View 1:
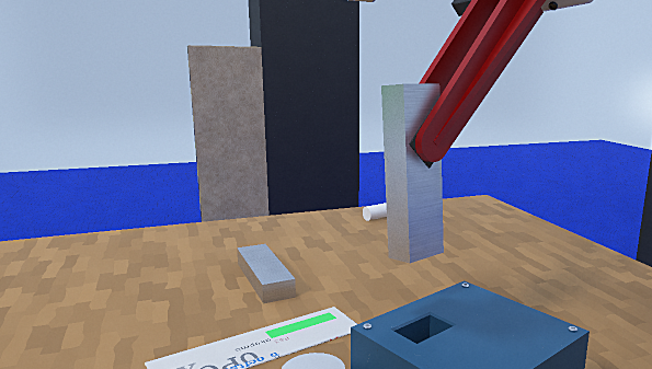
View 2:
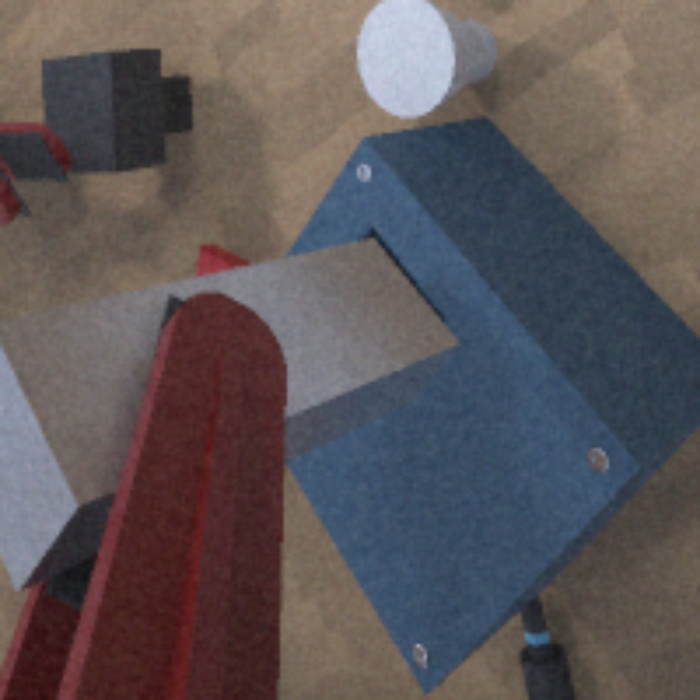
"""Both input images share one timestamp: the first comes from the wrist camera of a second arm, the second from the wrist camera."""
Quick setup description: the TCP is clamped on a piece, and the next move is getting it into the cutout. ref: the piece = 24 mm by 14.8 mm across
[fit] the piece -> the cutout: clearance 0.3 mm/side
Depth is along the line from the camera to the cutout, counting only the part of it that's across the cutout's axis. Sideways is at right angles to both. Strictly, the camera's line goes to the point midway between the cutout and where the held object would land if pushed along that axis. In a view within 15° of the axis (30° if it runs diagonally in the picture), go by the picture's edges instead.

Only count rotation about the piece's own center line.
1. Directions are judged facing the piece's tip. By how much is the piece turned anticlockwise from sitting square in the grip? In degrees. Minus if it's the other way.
-3
